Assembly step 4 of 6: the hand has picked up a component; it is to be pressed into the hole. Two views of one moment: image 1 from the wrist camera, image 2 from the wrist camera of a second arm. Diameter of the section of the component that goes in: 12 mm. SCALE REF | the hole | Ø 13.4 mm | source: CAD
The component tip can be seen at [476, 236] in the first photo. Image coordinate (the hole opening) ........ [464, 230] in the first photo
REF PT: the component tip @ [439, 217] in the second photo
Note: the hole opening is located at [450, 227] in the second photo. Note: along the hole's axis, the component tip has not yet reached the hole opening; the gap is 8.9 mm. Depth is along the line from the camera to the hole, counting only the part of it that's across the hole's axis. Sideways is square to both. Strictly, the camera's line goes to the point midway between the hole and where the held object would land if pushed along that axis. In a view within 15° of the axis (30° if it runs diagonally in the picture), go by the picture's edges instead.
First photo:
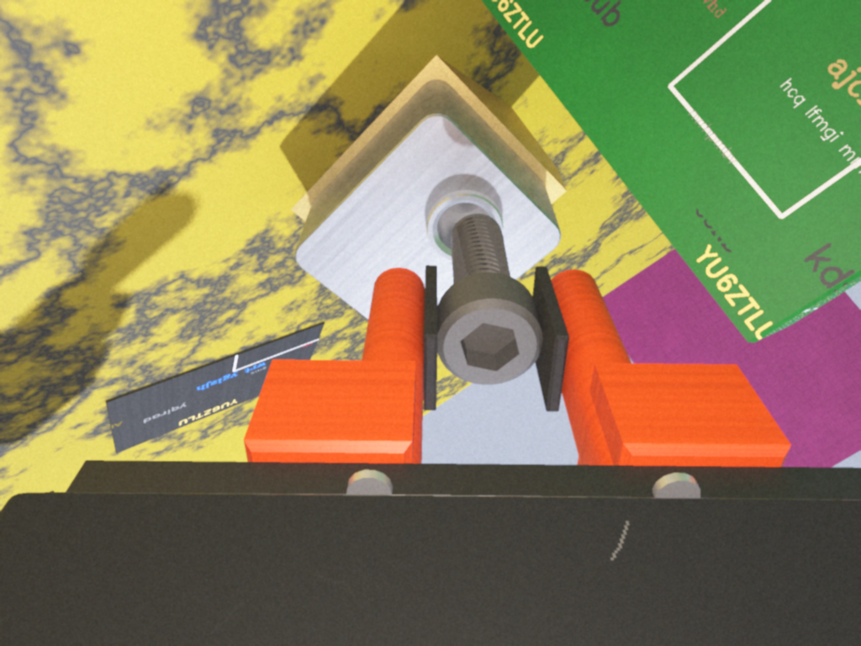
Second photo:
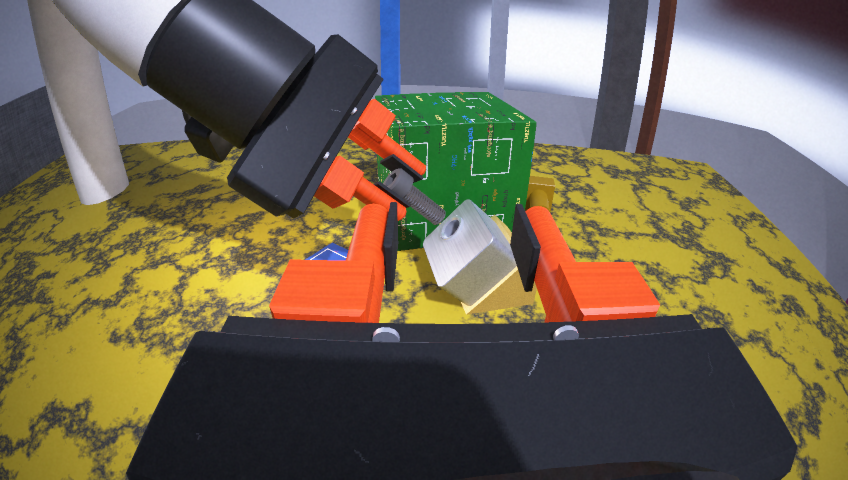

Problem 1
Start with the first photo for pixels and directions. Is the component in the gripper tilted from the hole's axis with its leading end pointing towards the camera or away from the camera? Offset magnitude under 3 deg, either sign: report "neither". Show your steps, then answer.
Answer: If it were straight, the component would be seen about 28° from end-on
It's seen about 27° from end-on
Its back end leans 28 - 27 = 1° towards the camera, so its leading end points away from the camera
Final answer: neither
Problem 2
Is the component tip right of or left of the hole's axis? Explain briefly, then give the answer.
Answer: Leading end at [476, 236], hole at [464, 230]
Gap along the axis ≈ 8.9 mm
Pushed straight in, it lands at [474, 218]
Its miss has a component of 10.9 px right
Scale that way ≈ 4.19 px/mm
Offset = 10.9 / 4.19 = 2.6 mm
Final answer: Right
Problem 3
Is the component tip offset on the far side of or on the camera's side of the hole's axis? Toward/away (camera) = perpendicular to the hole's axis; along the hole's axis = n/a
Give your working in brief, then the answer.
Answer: The first photo: leading end at [476, 236], hole at [464, 230]
The second photo: leading end at [439, 217], hole at [450, 227]
Let g be the gap along the axis, d the offset away from the first photo's camera, and s the offset to the right in the first photo
s ≈ 2.6 mm
In the first photo it looks 1.6 mm out along the axis: 0.46 g + 0.89 d - 0.02 s = 1.6
In the second photo it looks 9.5 mm out along the axis: 0.85 g - 0.42 d + 0.33 s = 9.5
Solving: g = 8.8 mm, d = -2.7 mm
Final answer: Camera's side
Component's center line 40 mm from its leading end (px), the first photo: [488, 337]
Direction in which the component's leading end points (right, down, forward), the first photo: [0.00, -0.56, 0.83]
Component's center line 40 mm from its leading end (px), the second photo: [394, 182]
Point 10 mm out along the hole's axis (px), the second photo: [440, 219]
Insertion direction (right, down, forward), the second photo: [0.69, 0.51, 0.51]
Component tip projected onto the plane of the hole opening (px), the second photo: [448, 224]
